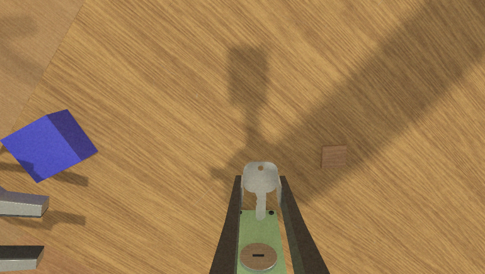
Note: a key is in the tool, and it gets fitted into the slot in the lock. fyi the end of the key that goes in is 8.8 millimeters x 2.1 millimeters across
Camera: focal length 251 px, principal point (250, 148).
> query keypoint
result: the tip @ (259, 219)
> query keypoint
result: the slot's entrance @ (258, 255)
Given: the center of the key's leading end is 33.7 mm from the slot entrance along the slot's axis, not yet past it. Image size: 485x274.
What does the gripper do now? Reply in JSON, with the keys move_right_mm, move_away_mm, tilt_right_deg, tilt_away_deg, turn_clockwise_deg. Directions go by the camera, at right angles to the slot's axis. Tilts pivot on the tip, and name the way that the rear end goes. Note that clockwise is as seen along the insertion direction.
{"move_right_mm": 0.0, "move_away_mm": -0.1, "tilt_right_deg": 0, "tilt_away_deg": 0, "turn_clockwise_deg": 0}
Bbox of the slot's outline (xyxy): [252, 254, 264, 256]
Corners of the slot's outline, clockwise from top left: (252, 254), (264, 254), (264, 256), (252, 256)
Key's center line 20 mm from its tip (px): (259, 196)
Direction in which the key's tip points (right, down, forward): [-0.01, 0.94, 0.34]
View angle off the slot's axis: 47°
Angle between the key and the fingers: 90°
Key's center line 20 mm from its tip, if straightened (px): (259, 196)
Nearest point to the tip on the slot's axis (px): (259, 219)
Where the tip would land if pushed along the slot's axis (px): (258, 255)
